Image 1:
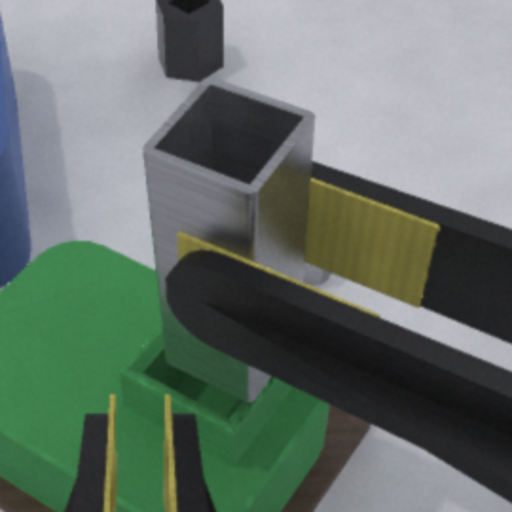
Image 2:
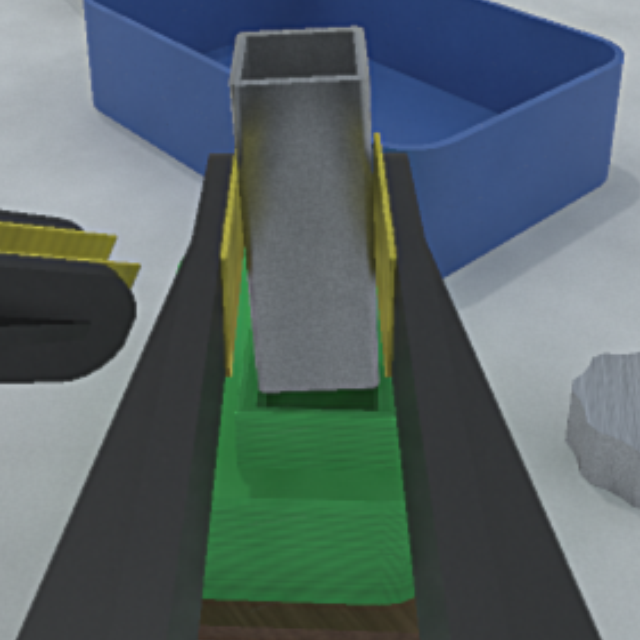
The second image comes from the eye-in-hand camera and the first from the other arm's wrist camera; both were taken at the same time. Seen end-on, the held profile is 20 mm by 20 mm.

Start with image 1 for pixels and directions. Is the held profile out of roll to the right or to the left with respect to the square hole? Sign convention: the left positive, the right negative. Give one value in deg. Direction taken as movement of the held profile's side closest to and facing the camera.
-2
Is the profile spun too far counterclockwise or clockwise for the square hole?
Counterclockwise
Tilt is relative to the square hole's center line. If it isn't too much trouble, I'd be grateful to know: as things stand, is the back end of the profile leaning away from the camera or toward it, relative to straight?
Toward
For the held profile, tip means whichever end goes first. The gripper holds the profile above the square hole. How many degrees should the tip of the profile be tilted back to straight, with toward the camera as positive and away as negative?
+3°
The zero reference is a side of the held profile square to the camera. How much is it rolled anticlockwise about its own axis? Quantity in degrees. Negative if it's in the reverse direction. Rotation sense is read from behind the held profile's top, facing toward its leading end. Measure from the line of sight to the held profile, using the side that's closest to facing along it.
-31
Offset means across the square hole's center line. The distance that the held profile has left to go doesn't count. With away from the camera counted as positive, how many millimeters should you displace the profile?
2.6 mm
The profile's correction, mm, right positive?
-3.9 mm
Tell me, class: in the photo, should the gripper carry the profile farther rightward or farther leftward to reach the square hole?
It should carry it farther leftward.
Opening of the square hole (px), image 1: (212, 355)
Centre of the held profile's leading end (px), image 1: (232, 346)
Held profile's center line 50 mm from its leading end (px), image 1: (229, 156)
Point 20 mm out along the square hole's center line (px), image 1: (212, 289)
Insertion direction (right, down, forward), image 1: [0.06, 0.63, 0.77]
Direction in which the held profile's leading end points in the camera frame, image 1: [0.09, 0.60, 0.80]
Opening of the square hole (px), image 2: (318, 360)
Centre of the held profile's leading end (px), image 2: (317, 349)
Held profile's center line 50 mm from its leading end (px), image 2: (301, 84)
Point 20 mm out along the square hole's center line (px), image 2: (319, 266)
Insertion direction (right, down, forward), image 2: [0.00, 0.91, 0.41]
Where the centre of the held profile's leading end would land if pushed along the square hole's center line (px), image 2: (317, 378)
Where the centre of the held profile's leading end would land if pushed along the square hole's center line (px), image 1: (232, 365)
